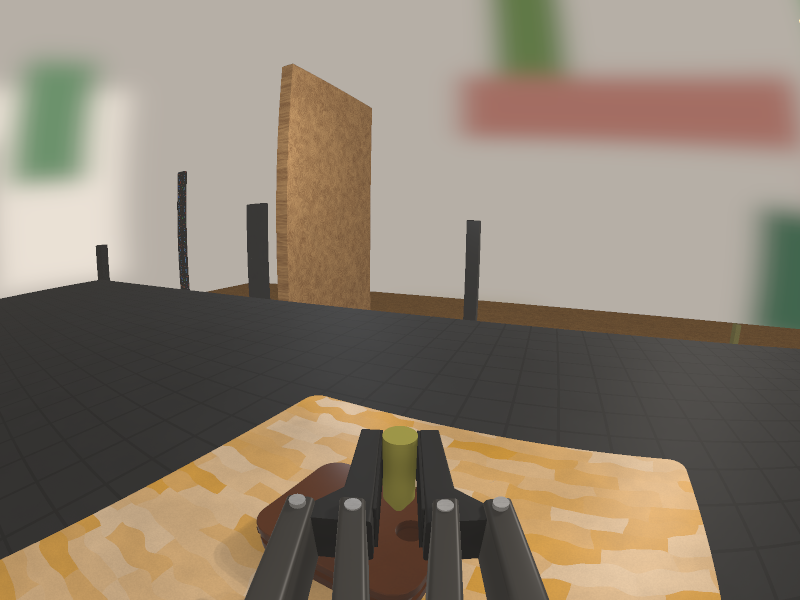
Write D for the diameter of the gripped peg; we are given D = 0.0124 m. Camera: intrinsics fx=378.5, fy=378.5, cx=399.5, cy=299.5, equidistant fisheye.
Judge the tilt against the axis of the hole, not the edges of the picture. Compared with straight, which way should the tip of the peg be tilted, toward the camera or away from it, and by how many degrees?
Toward the camera, 2°
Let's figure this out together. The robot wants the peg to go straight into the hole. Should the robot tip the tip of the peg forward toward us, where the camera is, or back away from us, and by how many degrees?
Forward toward us, 2 degrees.
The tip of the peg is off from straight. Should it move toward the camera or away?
toward
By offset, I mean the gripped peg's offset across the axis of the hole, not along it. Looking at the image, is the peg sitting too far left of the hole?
Yes
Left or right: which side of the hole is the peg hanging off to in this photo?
left
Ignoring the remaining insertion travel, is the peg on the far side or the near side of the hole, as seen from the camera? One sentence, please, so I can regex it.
It is on the far side.
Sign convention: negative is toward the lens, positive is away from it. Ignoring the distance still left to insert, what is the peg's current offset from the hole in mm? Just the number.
2
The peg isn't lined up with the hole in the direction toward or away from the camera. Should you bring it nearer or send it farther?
Nearer
